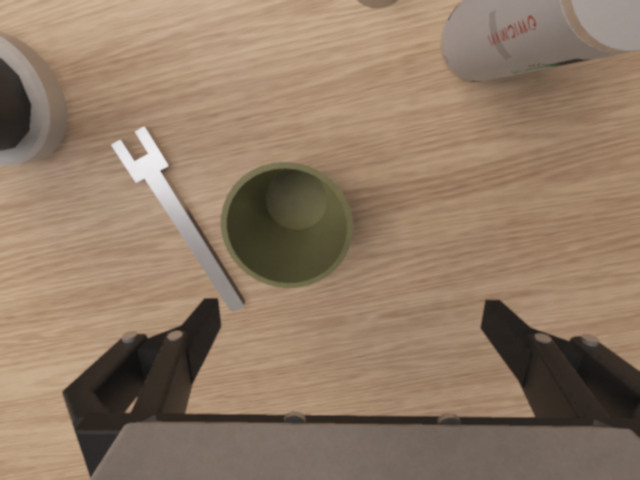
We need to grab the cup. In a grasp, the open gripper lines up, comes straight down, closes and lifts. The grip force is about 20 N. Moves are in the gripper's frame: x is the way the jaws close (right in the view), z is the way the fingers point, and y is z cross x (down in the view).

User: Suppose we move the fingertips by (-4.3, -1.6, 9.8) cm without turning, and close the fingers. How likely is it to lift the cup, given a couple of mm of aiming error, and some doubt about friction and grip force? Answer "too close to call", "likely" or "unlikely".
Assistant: likely

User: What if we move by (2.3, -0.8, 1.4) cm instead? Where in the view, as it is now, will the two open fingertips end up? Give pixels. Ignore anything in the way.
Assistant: (279, 281) and (525, 282)

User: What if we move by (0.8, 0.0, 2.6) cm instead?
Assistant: (251, 284) and (476, 285)

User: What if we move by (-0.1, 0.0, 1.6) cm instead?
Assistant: (227, 294) and (465, 295)

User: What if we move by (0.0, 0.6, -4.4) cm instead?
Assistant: (180, 407) and (541, 410)

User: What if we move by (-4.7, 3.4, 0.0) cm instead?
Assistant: (124, 377) and (364, 380)

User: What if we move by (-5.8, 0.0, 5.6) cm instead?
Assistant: (148, 259) and (338, 259)

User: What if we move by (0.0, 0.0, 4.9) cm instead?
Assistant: (245, 265) and (445, 265)

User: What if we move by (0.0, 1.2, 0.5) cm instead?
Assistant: (226, 330) and (473, 331)
